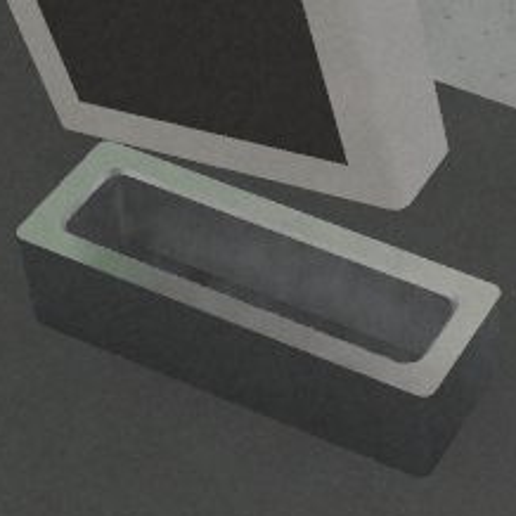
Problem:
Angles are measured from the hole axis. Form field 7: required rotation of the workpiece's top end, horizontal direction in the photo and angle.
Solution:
Right, 12°
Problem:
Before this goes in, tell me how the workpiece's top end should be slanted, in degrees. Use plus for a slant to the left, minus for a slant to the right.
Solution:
-12°
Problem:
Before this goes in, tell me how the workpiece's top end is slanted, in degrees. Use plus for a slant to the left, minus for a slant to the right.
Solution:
+12°
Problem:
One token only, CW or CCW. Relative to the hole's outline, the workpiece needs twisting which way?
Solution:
CCW
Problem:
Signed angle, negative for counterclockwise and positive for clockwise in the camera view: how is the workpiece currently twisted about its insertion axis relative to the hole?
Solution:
2°
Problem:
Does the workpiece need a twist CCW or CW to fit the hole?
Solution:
It needs a 2° twist CCW.
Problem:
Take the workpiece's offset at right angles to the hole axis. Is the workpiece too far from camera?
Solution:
Yes
